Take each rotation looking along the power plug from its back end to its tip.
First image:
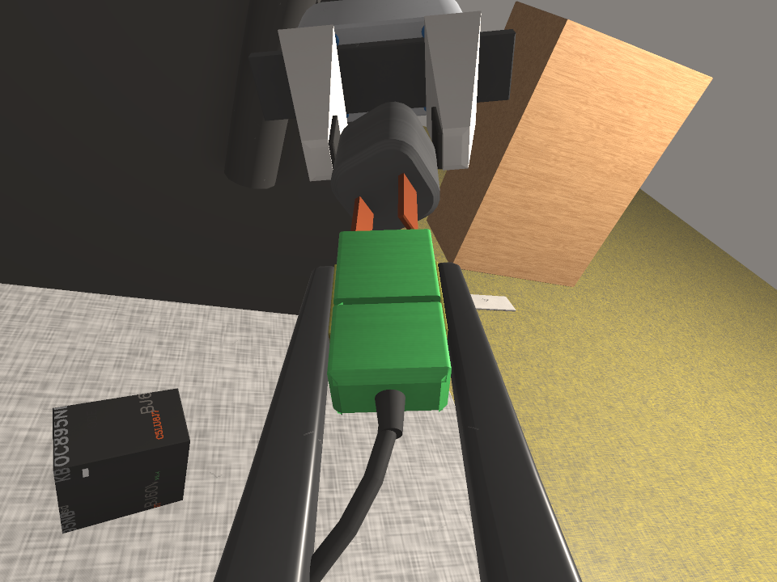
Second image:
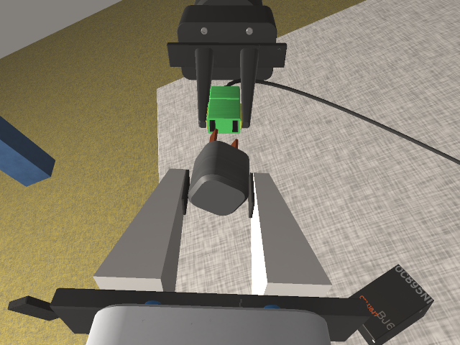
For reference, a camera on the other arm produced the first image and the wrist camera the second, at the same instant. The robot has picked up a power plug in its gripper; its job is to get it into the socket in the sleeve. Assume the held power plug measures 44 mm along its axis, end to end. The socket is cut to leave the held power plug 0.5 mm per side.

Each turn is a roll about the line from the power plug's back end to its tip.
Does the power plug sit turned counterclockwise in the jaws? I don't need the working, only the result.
no
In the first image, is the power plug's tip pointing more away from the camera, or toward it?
toward
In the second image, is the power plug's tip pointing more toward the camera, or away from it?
away
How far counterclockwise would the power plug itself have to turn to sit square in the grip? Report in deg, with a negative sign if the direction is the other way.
+27
